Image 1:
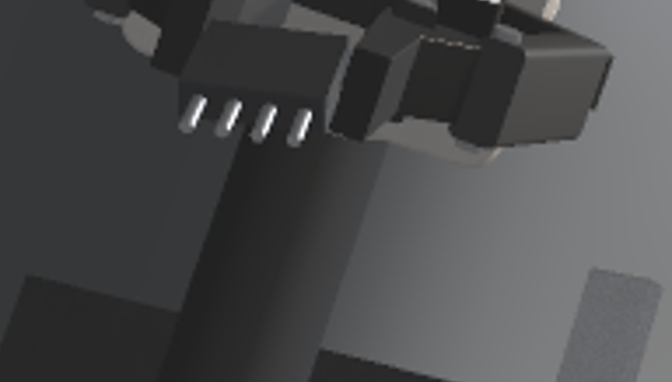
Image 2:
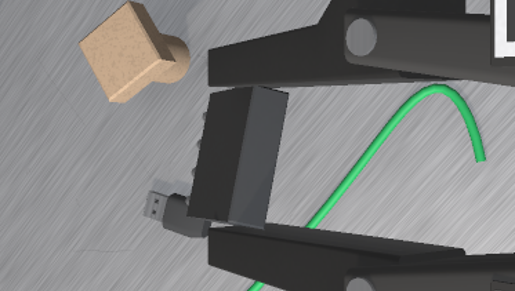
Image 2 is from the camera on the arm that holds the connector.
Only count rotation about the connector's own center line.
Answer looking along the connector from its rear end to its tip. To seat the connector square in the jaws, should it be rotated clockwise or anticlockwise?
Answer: anticlockwise

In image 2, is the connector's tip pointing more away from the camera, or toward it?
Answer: away

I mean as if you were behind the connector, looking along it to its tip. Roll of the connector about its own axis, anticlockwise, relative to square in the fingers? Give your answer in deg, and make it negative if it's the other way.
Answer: -13

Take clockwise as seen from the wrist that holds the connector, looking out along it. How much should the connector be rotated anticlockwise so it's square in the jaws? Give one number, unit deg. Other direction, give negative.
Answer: +13

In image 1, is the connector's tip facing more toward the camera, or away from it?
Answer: toward
